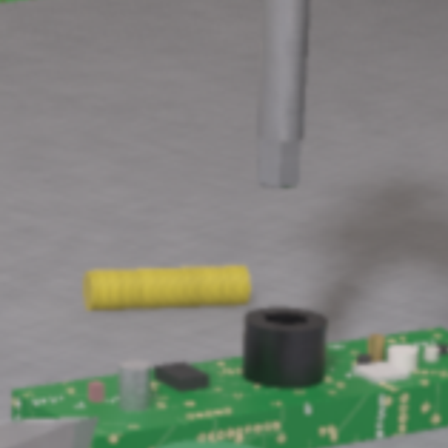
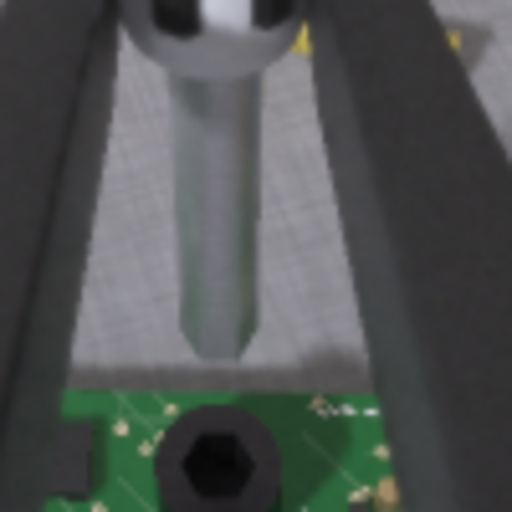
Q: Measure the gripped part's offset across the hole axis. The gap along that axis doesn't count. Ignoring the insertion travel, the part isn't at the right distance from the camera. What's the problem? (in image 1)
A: It's too far from the camera.
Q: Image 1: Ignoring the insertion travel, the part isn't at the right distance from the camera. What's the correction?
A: Bring it closer to the camera.
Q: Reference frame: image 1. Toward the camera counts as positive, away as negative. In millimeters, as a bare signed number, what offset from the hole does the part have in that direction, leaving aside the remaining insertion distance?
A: -5.2
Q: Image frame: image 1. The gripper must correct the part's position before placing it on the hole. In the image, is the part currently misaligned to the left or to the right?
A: To the left
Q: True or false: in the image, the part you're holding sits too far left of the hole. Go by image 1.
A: True
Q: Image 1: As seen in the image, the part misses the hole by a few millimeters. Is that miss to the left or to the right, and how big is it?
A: To the left, 3.1 mm
